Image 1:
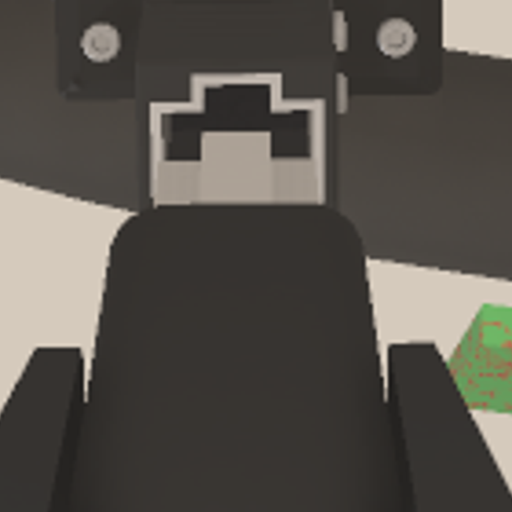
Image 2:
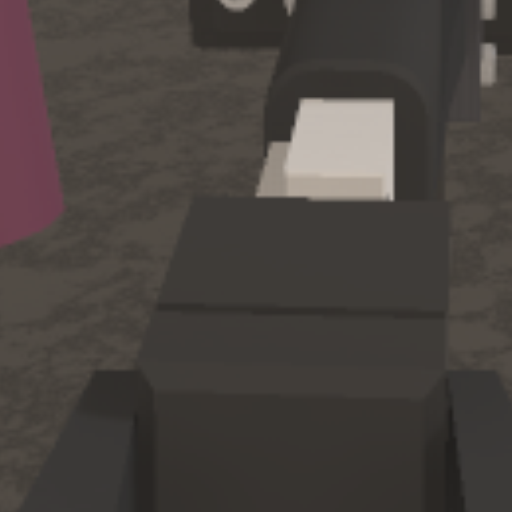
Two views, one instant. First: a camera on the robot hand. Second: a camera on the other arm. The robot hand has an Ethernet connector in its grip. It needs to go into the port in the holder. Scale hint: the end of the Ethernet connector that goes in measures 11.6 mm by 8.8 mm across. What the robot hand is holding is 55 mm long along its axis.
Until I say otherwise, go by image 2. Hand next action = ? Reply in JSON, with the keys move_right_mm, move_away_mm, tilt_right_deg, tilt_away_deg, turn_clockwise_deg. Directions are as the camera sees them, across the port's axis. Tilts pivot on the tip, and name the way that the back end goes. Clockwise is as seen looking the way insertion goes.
{"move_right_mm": -0.1, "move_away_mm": 0.0, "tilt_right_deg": 0, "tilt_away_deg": 0, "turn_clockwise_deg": 0}
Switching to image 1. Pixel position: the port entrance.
[237, 152]
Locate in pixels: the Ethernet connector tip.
[237, 200]
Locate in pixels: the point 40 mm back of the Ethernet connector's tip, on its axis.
[236, 476]
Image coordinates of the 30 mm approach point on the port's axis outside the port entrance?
[235, 316]
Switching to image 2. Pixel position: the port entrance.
[322, 320]
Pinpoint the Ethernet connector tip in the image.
[334, 257]
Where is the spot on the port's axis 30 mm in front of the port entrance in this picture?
[349, 149]
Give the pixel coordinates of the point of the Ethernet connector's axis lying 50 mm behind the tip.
[371, 35]
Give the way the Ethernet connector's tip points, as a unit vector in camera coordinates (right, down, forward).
[-0.07, 0.22, -0.97]
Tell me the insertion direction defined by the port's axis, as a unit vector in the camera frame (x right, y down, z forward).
[-0.07, 0.22, -0.97]
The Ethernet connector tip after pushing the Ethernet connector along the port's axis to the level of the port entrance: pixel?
[324, 320]
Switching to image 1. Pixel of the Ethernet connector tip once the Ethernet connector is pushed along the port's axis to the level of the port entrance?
[238, 154]
